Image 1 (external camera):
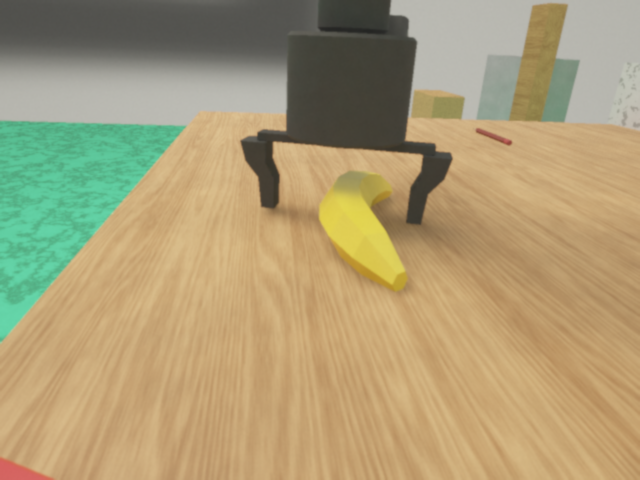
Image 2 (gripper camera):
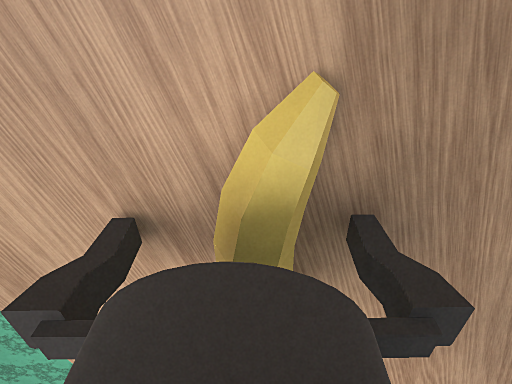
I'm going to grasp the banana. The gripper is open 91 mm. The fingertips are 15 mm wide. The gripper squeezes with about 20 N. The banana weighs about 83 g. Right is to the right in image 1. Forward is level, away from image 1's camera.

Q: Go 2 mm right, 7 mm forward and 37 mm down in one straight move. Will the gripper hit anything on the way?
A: Yes.
